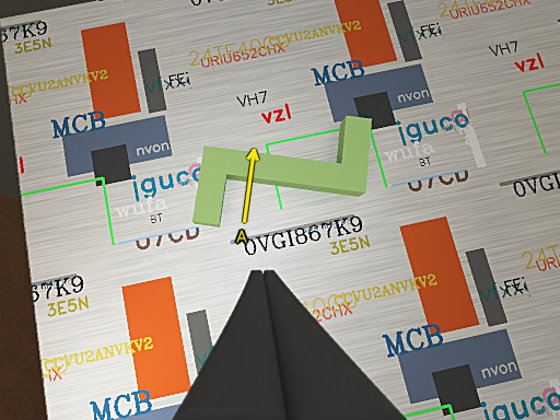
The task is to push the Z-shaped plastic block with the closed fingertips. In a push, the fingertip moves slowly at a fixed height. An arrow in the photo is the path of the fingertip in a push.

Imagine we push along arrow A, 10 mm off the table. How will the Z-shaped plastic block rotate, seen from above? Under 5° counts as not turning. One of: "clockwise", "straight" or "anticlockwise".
clockwise
